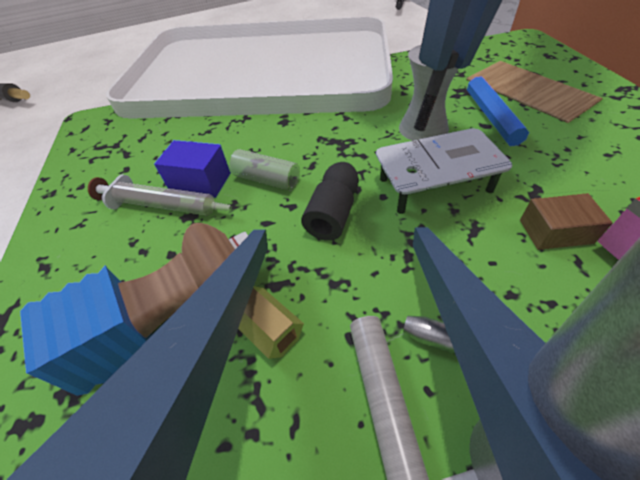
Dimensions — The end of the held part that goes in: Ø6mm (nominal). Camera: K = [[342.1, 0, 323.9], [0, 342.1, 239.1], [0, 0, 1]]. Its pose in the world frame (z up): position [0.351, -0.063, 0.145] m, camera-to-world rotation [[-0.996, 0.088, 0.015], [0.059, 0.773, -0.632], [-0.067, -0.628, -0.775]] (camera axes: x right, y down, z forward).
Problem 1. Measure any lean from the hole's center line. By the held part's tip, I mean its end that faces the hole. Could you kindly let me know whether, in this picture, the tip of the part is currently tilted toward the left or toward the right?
The tip is tilted toward the left.
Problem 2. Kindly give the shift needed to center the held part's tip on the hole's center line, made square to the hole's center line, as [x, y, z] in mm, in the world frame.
[0.1, 0.1, 0.0]
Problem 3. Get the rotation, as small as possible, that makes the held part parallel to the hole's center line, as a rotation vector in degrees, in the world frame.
[-7, 12, 0]
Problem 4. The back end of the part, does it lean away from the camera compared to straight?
Yes
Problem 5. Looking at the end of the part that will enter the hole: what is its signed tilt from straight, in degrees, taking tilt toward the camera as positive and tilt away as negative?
11°
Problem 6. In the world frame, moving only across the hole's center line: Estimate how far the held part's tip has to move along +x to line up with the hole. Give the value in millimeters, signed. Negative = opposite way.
0.1
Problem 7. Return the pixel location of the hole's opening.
(412, 169)
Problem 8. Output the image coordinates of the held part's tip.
(419, 128)
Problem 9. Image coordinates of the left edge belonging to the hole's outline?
(406, 169)
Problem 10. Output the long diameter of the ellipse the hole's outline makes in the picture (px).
12 px
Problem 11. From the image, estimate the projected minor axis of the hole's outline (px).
8 px
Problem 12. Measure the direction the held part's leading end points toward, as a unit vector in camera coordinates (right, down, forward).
[-0.14, 0.72, 0.68]
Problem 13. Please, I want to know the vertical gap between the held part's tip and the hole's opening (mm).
25.4 mm
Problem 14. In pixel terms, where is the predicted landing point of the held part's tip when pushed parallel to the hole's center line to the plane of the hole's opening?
(412, 169)
